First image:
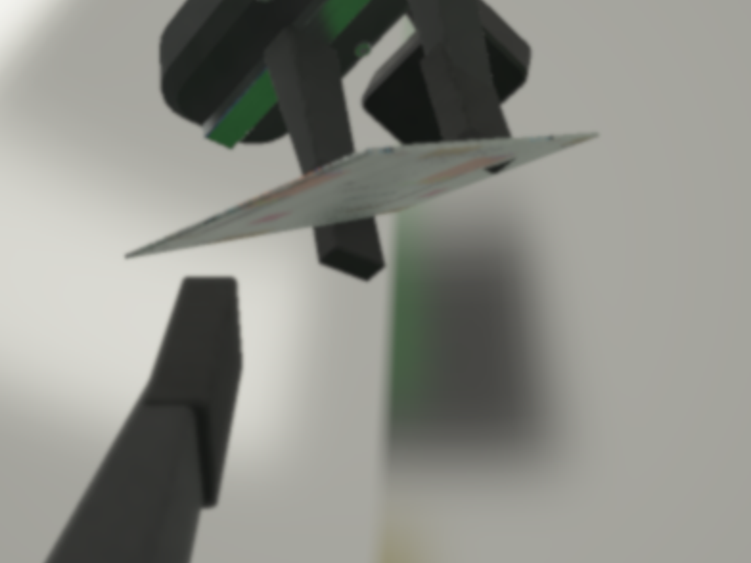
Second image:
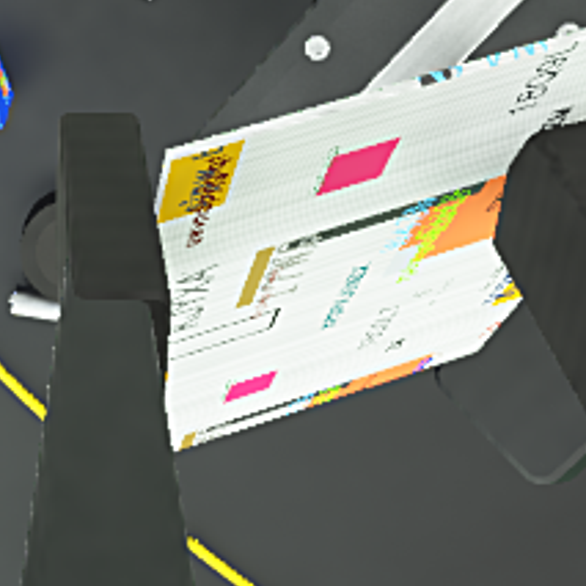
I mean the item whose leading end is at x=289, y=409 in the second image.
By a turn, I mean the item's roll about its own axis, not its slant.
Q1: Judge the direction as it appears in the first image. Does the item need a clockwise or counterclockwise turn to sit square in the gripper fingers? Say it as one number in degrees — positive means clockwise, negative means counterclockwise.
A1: -18.0

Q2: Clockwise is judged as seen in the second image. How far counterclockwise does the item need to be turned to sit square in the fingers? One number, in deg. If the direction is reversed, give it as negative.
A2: -18.0

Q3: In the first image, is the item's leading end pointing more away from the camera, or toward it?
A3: Toward

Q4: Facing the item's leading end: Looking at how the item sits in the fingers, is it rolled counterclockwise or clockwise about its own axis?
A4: Clockwise

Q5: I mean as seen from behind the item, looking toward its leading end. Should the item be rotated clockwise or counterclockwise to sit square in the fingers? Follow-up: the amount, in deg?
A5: Clockwise, 18.0°
